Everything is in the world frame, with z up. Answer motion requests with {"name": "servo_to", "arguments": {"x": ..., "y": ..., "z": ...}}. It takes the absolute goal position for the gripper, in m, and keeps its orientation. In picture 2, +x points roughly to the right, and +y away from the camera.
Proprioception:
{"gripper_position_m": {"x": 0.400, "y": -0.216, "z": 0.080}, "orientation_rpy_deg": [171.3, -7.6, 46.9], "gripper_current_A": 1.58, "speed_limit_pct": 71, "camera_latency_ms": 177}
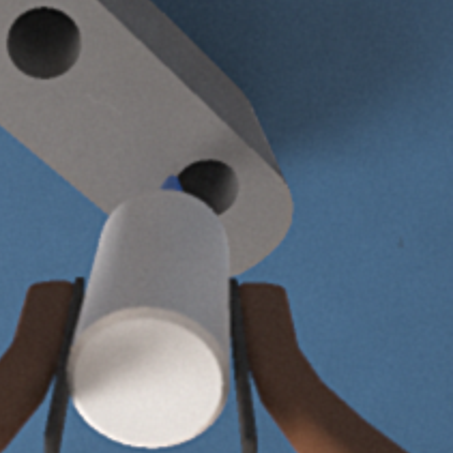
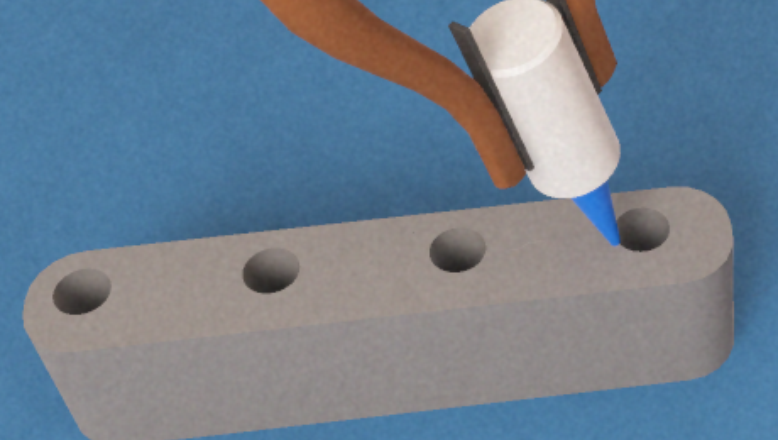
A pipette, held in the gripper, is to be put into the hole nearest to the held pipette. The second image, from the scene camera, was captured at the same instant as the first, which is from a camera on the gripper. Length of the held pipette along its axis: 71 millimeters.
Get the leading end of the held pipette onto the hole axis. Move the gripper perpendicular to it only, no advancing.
{"name": "servo_to", "arguments": {"x": 0.406, "y": -0.213, "z": 0.080}}
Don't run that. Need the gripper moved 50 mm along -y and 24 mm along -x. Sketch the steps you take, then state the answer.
Now at {"x": 0.400, "y": -0.216, "z": 0.080}
Move by {"x": -0.024, "y": -0.050, "z": 0.000}
x: 0.400 - 0.024 = 0.376
y: -0.216 - 0.050 = -0.266
z: 0.080 + 0.000 = 0.080
Answer: {"name": "servo_to", "arguments": {"x": 0.376, "y": -0.266, "z": 0.080}}
